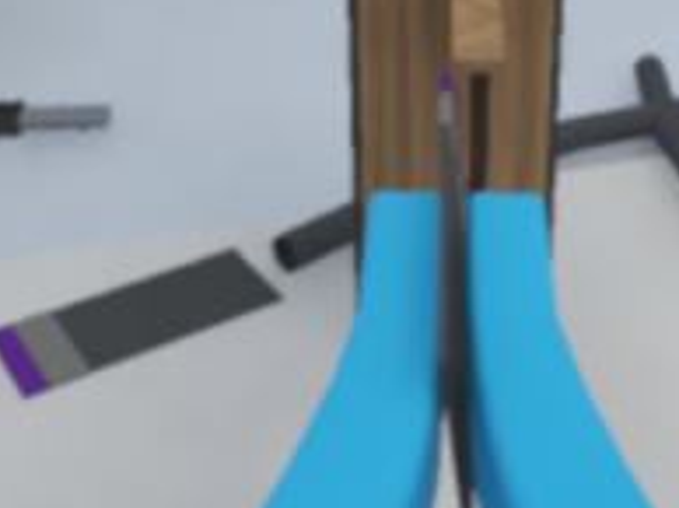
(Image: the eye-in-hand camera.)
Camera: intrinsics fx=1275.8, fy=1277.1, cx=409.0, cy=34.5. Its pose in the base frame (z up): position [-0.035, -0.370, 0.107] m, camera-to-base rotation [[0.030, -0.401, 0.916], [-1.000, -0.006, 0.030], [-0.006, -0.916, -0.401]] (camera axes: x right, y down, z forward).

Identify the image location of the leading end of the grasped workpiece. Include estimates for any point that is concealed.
x=455, y=154

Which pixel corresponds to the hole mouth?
x=477, y=160

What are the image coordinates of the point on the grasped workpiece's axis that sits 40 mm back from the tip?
x=457, y=443

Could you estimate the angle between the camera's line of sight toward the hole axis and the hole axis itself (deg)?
29°

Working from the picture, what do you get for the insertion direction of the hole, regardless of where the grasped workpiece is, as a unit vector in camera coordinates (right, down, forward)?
[0.03, -0.40, 0.92]

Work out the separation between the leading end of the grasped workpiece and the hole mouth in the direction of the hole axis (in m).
0.000 m

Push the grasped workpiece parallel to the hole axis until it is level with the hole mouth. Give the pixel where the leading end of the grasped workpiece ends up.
x=455, y=153

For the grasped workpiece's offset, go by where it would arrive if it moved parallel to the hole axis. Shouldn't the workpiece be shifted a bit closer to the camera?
No

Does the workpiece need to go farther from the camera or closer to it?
Farther from the camera, by 1 mm.

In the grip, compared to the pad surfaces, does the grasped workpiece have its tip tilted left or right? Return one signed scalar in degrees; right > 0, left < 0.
0

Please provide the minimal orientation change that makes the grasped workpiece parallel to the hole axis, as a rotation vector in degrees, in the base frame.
[0, 0, 0]

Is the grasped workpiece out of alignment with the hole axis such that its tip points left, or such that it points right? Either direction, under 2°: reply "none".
none

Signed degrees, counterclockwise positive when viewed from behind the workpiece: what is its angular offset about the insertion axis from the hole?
+7

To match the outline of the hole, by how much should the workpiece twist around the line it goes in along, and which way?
Clockwise, 7°.

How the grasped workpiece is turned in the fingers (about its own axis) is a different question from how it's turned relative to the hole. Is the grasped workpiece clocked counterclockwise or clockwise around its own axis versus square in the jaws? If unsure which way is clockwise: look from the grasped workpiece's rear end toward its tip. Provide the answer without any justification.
Counterclockwise

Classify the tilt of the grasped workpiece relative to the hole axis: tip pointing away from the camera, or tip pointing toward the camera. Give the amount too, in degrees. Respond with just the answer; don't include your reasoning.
0°

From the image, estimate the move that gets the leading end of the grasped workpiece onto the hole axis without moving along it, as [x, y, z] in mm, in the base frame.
[0.0, -2.1, -0.7]

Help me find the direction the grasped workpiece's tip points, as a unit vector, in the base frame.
[1.00, 0.00, 0.01]

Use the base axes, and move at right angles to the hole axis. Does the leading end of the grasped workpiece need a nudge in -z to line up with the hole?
Yes

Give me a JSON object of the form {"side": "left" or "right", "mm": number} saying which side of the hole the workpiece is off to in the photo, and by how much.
{"side": "left", "mm": 2}
